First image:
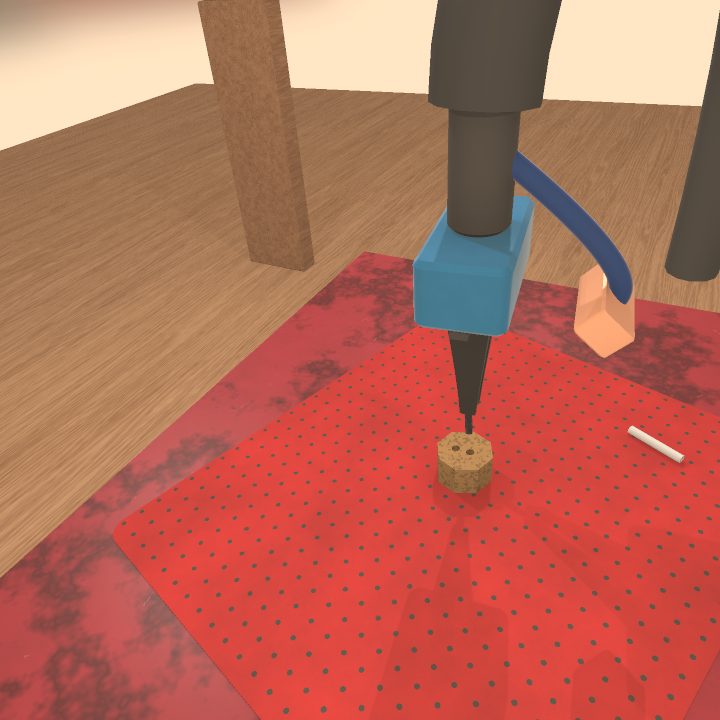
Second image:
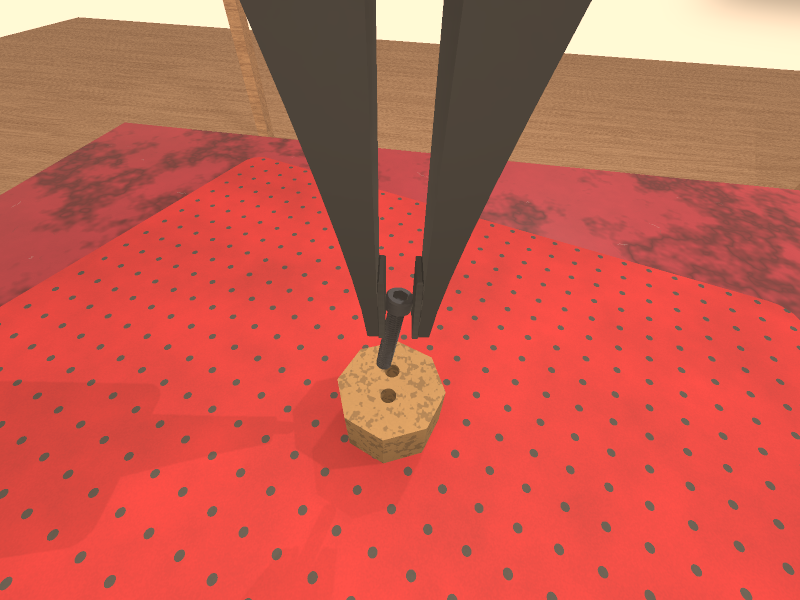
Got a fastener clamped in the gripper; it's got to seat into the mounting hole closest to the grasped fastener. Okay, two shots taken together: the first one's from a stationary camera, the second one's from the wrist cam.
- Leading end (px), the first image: [469, 432]
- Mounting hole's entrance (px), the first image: [470, 452]
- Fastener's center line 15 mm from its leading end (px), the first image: [468, 417]
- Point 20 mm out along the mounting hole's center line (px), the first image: [471, 434]
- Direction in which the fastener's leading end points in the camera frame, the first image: [0.11, 0.89, 0.45]
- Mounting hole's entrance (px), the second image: [388, 395]
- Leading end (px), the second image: [383, 363]
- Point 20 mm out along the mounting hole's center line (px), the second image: [388, 371]
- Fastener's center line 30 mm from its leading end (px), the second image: [397, 308]
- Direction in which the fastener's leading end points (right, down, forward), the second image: [-0.18, 0.73, 0.66]
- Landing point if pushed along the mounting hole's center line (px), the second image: [383, 392]
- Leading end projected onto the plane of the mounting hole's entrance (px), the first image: [468, 453]

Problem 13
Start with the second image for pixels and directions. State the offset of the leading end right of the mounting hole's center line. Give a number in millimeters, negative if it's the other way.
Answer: -1.9

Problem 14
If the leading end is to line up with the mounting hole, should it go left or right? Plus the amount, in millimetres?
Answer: Right, 1.9 mm

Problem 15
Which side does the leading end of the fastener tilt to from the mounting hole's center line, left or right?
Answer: Left

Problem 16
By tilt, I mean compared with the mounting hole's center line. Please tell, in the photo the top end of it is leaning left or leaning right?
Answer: right

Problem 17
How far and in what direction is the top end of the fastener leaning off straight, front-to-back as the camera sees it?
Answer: 5.6° away from the camera

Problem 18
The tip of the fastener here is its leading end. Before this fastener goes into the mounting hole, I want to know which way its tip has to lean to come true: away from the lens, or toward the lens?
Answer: Away from the lens

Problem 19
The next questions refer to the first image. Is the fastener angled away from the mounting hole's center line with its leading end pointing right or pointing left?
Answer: Right
